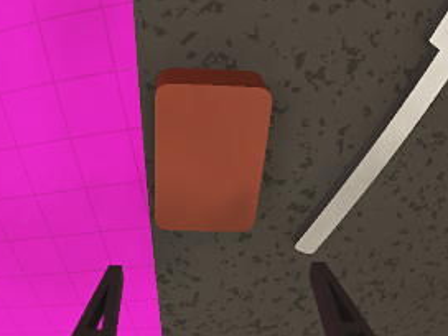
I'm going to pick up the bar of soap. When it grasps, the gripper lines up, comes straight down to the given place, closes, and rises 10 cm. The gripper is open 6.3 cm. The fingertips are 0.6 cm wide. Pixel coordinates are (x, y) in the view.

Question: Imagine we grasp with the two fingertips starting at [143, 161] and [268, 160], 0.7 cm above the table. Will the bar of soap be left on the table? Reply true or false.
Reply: false
